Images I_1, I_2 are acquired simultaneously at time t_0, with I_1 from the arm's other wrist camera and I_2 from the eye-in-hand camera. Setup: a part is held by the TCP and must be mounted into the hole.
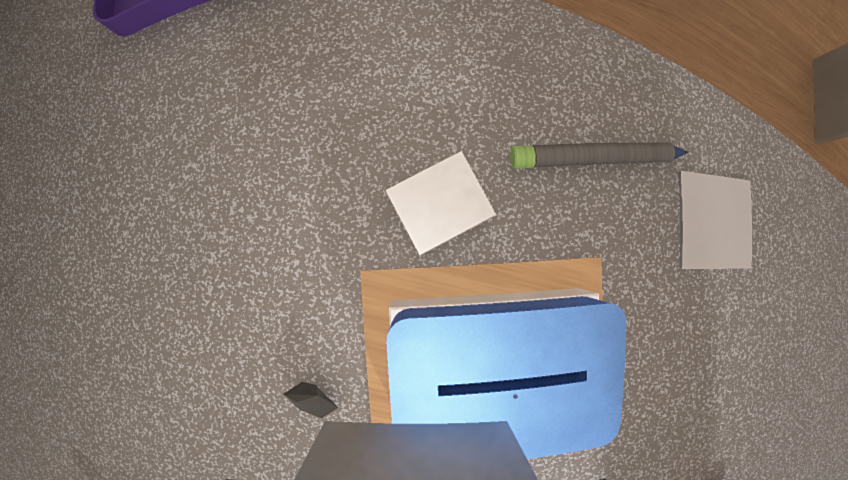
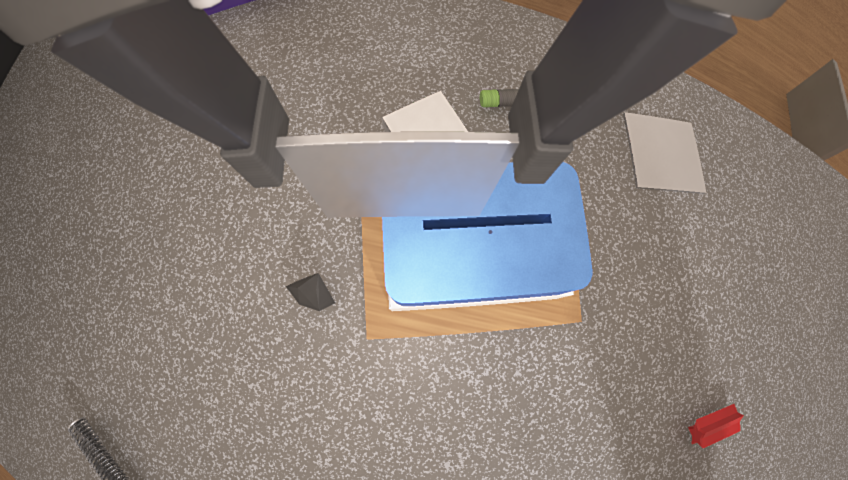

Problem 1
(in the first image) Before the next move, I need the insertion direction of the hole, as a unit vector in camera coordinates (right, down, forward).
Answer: [0.00, 0.00, 1.00]
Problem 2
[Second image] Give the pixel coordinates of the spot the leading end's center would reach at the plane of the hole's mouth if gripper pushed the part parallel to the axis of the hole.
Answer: [404, 230]
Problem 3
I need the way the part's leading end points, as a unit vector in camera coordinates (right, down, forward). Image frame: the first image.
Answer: [0.00, 0.00, 1.00]
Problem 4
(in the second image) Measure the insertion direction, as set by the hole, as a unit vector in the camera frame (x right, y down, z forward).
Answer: [0.00, 0.20, 0.98]
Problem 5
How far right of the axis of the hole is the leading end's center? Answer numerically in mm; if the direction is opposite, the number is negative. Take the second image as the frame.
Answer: -37.7
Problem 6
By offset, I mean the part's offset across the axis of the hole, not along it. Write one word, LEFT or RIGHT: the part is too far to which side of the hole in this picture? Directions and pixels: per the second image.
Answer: LEFT
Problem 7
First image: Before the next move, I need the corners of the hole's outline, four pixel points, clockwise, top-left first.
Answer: [437, 385], [587, 370], [586, 381], [437, 396]
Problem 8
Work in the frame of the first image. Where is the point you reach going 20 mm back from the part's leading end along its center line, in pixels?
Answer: [416, 454]
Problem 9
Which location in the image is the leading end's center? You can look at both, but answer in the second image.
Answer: [403, 213]
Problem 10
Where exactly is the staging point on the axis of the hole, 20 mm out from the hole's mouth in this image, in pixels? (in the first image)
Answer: [527, 401]
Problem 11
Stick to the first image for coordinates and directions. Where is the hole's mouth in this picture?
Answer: [515, 384]
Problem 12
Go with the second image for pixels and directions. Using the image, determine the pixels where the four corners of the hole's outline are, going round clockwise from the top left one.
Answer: [422, 220], [550, 213], [552, 223], [423, 230]
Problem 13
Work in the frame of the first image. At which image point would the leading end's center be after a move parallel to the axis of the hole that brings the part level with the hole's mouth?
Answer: [415, 397]
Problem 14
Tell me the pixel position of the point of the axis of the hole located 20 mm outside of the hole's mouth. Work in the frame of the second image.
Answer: [497, 209]
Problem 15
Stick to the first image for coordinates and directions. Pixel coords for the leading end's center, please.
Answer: [416, 427]
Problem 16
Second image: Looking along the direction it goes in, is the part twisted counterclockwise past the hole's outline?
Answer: No.
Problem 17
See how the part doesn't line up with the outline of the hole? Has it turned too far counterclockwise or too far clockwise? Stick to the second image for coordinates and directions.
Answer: clockwise
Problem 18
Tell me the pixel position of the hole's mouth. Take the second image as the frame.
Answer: [489, 221]
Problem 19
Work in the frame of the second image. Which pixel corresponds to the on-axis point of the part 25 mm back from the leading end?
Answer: [401, 193]
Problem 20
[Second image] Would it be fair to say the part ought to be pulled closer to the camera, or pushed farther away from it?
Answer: pushed
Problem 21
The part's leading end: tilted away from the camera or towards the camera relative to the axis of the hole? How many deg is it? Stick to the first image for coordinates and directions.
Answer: 0°
